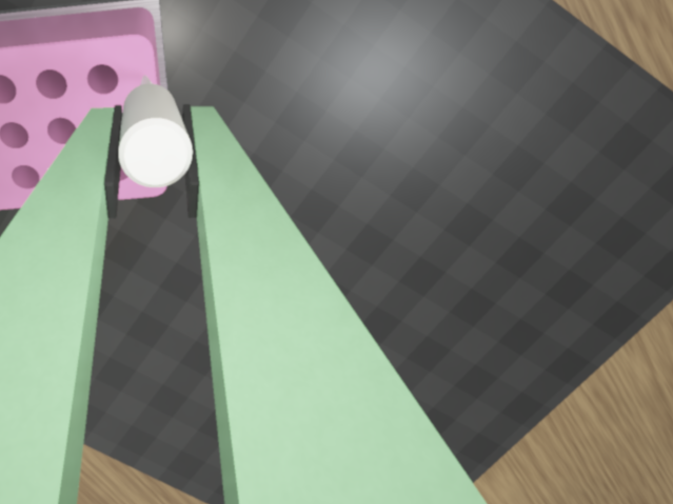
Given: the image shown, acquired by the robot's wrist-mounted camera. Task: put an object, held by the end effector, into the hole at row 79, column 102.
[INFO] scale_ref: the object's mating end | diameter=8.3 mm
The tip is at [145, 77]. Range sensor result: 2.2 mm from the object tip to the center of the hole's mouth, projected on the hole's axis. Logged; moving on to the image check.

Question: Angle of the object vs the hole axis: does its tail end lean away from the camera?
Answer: no
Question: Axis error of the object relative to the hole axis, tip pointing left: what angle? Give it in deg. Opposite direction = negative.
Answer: 0.6
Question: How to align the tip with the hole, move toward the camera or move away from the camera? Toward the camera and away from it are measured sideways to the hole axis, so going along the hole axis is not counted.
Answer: away
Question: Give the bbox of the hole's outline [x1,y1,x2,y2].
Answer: [87, 64, 118, 94]
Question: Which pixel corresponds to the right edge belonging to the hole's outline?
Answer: [118, 82]
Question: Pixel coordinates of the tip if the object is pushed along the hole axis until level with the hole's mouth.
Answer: [145, 75]
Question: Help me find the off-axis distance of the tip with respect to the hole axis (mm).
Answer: 14.9 mm
